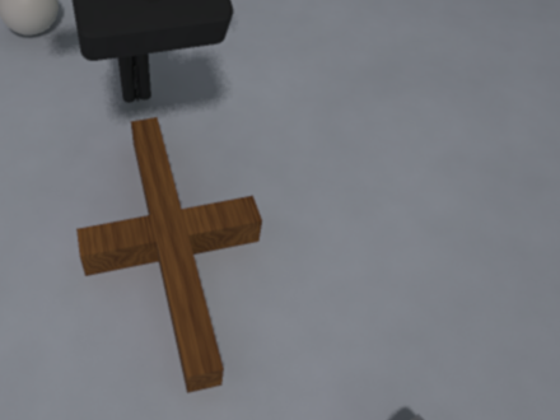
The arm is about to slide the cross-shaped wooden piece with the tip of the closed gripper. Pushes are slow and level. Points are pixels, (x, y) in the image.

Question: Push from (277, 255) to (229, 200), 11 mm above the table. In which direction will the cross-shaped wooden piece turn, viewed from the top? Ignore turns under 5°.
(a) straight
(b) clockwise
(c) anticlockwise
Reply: c
